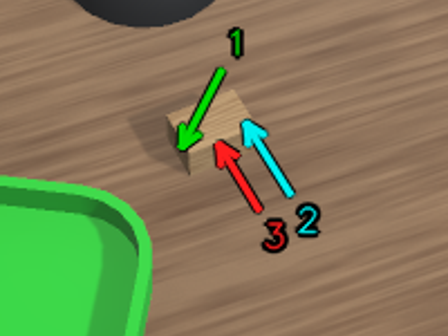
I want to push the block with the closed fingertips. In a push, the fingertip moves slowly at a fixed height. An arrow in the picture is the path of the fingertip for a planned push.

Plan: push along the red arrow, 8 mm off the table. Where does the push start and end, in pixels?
From [258, 209] to [219, 145]

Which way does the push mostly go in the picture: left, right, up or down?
up

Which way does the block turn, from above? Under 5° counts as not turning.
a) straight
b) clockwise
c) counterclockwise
a
